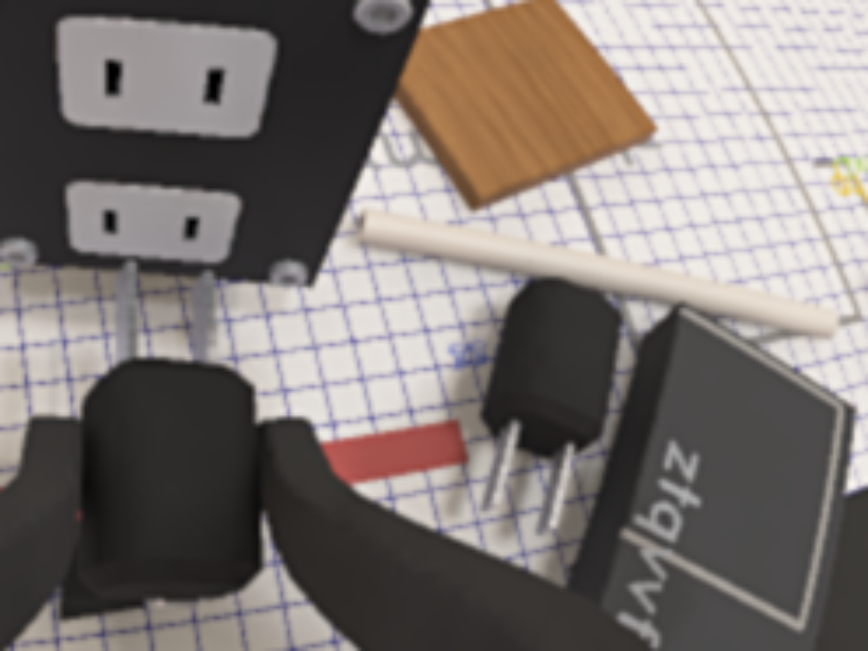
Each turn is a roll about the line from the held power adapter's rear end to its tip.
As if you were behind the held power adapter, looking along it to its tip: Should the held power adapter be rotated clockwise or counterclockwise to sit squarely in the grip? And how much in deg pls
Counterclockwise, 15°
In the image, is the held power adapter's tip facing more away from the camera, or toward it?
Away
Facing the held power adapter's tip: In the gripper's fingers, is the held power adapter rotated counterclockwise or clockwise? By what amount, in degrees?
Counterclockwise, 15°
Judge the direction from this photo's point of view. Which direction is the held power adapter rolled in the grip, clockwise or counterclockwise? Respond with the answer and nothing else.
Clockwise
